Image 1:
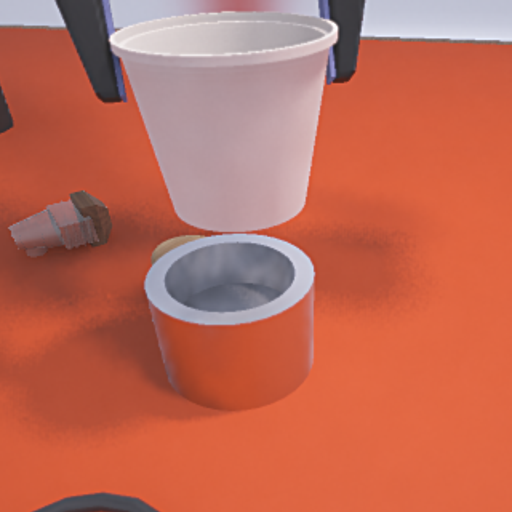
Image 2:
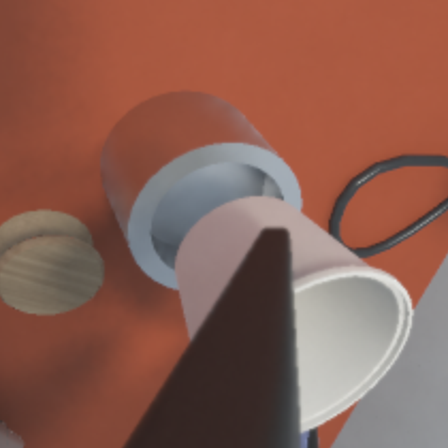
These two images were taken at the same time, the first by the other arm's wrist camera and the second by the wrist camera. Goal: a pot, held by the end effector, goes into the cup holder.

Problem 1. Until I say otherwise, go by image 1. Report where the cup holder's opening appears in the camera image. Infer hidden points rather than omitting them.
(230, 274)
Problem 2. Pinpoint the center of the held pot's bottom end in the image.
(240, 201)
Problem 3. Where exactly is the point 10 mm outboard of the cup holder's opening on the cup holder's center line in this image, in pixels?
(226, 246)
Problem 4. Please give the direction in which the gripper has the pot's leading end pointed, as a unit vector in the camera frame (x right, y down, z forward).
[0.03, 0.73, 0.69]
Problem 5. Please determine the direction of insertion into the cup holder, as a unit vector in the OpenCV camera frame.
[0.03, 0.73, 0.69]
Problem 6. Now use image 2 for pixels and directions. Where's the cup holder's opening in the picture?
(222, 223)
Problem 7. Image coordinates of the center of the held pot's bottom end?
(245, 256)
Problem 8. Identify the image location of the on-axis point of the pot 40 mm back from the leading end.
(310, 356)
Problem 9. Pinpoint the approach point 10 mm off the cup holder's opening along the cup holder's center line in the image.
(233, 242)
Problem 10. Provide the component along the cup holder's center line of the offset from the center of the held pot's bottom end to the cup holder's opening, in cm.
2.36 cm
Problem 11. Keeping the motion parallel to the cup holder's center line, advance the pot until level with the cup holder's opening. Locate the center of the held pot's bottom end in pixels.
(216, 210)
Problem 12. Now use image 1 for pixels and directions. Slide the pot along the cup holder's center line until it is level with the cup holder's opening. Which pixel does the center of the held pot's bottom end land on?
(246, 270)
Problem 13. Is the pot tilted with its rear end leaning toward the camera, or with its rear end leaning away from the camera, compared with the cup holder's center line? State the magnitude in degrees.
0 deg
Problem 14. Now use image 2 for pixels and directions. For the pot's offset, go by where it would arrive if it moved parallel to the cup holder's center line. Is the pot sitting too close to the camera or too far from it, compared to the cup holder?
Too close
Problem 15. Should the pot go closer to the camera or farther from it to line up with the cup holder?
Farther
